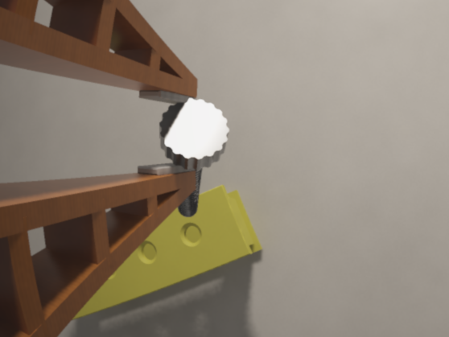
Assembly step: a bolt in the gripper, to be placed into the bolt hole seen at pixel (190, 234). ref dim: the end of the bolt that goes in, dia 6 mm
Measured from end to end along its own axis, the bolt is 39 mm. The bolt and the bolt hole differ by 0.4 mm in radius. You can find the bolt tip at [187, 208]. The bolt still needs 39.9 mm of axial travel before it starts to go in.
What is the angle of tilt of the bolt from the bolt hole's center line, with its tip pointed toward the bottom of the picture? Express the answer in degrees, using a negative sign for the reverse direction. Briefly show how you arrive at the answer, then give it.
Tip at [187, 208]
30 mm back along its center line: [191, 150]
If it were straight, that would be at [139, 201]
The difference has a component of 53.4 px toward the top of the picture
At about 4.79 px/mm, that's 53.4 / 4.79 = 11.1 mm
Its tail end leans asin(11.1 / 30) = 22° that way, so its tip points toward the bottom of the picture
=> 22
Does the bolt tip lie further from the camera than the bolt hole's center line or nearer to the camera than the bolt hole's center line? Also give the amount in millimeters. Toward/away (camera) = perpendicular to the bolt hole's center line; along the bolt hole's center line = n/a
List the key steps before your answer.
Tip at [187, 208], bolt hole at [190, 234]
Gap along the axis ≈ 39.9 mm
Pushed straight in, it lands at [223, 212]
Its miss has a component of 34.0 px nearer to the camera
Scale that way ≈ 2.42 px/mm
Offset = 34.0 / 2.42 = 14.0 mm
=> nearer, 14.0 mm
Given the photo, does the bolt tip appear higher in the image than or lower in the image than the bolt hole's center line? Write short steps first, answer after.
Tip at [187, 208], bolt hole at [190, 234]
Gap along the axis ≈ 39.9 mm
Pushed straight in, it lands at [223, 212]
Its miss has a component of 22.5 px toward the top of the picture
Scale that way ≈ 2.63 px/mm
Offset = 22.5 / 2.63 = 8.6 mm
=> higher
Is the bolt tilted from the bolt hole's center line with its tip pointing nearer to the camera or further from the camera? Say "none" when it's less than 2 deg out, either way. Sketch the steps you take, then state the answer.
Tip at [187, 208]
30 mm back along its center line: [191, 150]
If it were straight, that would be at [139, 201]
The difference has a component of 44.2 px nearer to the camera
At about 4.14 px/mm, that's 44.2 / 4.14 = 10.7 mm
Its tail end leans asin(10.7 / 30) = 21° that way, so its tip points further from the camera
=> further
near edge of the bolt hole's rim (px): [198, 234]
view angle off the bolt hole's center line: 20 deg
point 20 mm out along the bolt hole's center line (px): [171, 235]
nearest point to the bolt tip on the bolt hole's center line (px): [145, 237]
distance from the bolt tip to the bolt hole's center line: 16.5 mm
